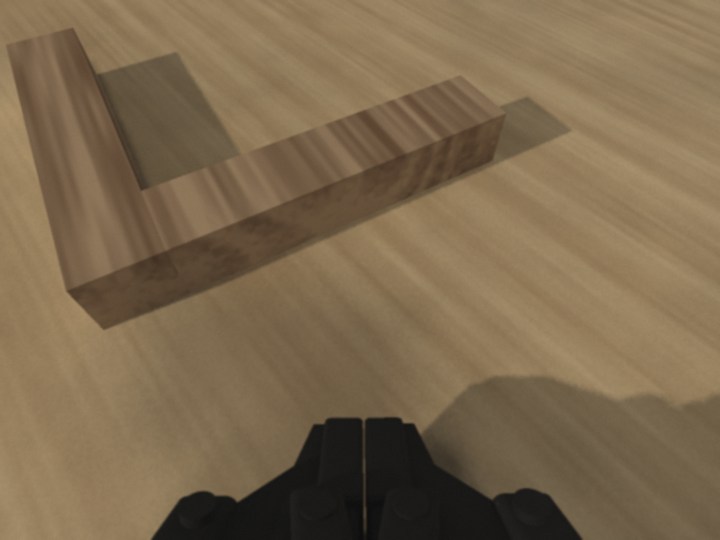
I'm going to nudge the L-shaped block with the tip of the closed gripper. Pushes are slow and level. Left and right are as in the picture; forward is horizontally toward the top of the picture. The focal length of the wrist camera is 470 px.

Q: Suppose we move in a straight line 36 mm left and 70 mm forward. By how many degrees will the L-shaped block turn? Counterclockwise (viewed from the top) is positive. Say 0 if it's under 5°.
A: 0
